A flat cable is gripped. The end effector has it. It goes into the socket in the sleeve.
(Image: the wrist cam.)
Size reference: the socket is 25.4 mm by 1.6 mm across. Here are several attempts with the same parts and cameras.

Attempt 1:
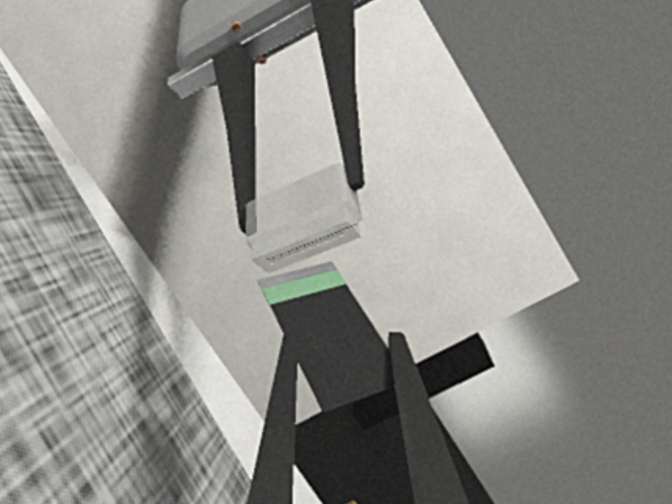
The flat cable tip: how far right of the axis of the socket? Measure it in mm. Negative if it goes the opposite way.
-3.7

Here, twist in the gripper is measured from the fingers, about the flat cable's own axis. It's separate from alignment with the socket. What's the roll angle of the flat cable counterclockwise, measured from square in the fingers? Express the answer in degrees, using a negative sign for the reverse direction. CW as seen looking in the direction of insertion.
-7

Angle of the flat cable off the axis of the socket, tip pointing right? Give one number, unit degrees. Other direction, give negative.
-19

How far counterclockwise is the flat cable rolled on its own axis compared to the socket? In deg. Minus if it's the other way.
-39

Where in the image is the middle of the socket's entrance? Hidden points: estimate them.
(305, 248)

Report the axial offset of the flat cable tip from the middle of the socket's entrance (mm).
6.7 mm

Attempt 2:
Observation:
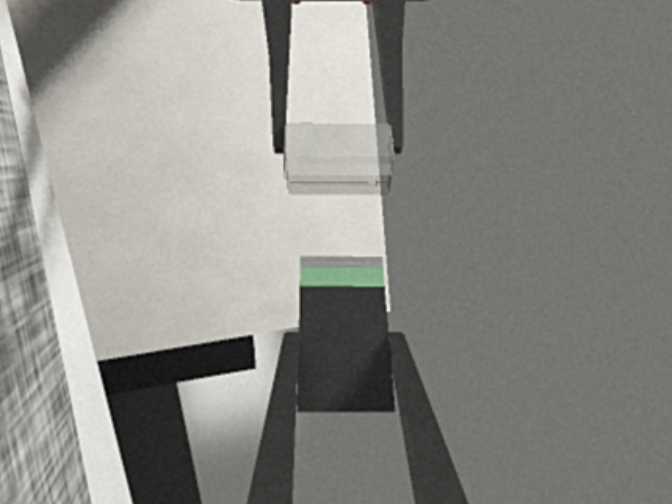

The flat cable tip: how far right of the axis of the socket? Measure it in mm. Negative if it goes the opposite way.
0.0

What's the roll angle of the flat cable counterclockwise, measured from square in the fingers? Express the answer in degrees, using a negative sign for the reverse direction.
0

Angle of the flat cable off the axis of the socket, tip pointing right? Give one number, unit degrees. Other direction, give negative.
0

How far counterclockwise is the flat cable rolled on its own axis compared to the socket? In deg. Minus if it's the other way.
0

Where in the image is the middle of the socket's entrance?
(338, 185)

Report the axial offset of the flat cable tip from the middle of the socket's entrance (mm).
27.6 mm

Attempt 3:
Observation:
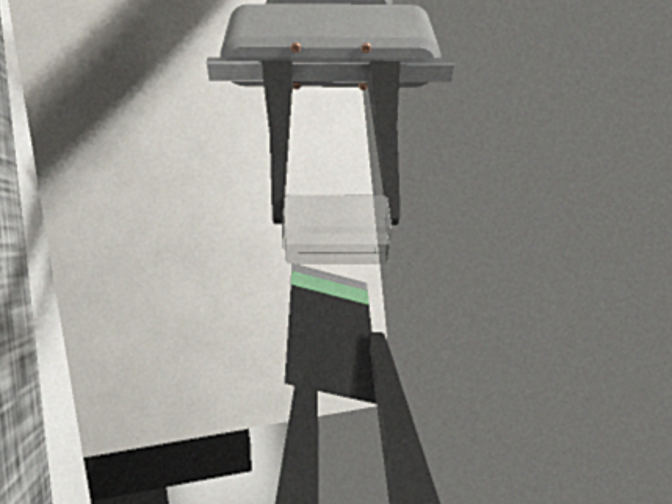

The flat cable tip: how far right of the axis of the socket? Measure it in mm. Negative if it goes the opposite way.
-2.5

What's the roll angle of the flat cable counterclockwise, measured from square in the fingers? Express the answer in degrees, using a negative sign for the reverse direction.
-19

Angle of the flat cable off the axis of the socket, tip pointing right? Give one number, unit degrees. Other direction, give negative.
0

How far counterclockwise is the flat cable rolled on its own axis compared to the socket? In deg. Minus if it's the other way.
-19

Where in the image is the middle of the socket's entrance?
(337, 254)

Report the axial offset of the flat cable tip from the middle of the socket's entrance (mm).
11.1 mm

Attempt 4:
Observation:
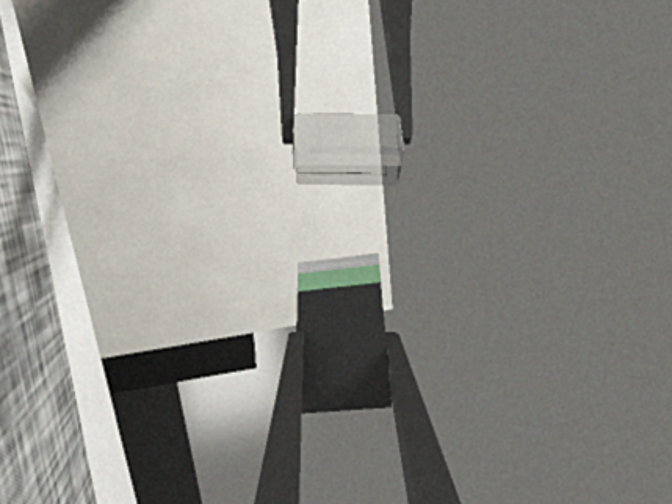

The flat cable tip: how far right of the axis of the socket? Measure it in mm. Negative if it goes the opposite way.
-4.2

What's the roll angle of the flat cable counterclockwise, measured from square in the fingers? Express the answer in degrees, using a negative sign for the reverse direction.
13

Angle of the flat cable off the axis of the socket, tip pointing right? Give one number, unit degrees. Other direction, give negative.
0

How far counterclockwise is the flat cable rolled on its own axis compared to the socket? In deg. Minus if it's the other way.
13

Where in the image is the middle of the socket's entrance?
(348, 175)

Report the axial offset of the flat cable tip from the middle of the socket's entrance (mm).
29.9 mm
